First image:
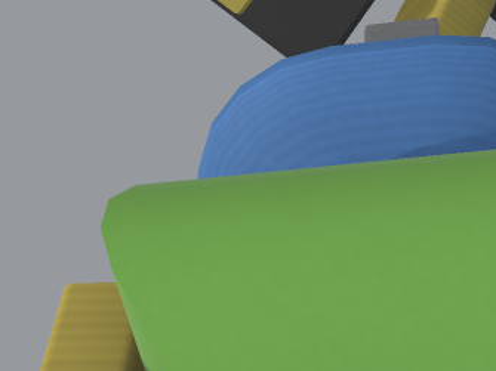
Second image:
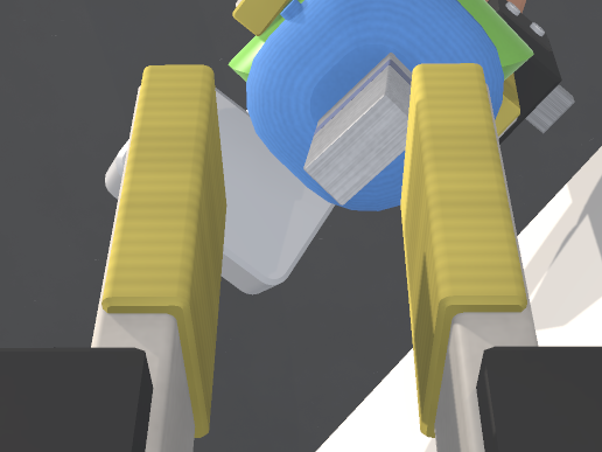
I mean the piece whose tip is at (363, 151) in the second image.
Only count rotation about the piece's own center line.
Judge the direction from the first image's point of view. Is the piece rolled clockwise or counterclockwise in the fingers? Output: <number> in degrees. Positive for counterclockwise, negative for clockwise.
6
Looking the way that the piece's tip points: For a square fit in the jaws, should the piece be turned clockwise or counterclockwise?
Clockwise
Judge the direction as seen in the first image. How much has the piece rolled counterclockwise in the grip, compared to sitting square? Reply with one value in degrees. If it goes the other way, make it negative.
6
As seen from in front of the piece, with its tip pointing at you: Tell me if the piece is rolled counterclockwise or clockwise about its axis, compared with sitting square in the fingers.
Clockwise
